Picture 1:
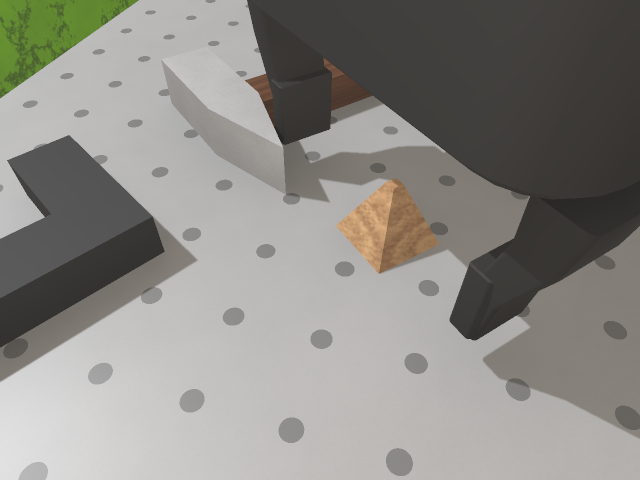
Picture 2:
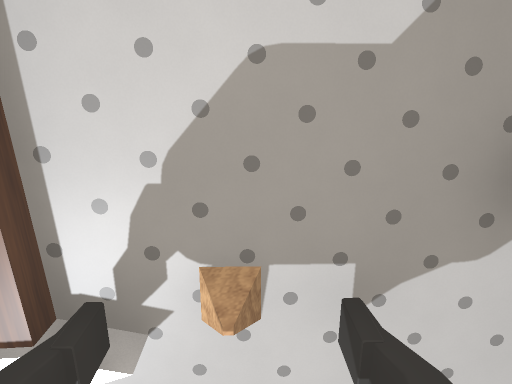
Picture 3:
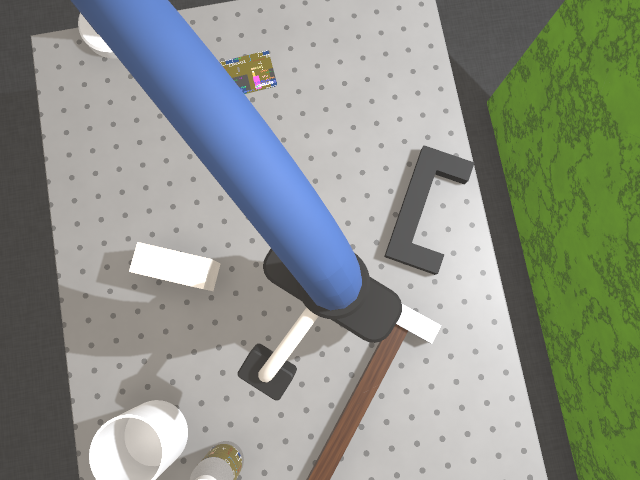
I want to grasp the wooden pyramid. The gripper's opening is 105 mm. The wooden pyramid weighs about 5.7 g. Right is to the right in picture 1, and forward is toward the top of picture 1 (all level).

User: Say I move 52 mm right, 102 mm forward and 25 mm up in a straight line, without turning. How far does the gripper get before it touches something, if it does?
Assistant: All the way
